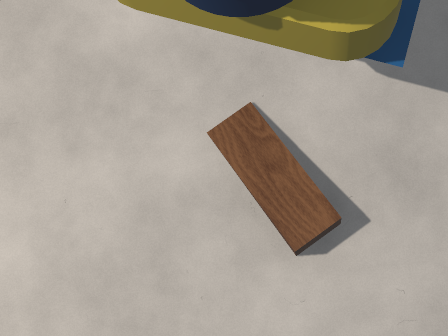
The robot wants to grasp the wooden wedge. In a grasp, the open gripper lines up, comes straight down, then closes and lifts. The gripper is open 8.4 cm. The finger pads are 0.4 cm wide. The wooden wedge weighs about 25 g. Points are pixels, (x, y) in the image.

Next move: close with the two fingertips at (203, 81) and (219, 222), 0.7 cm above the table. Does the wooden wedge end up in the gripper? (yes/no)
no
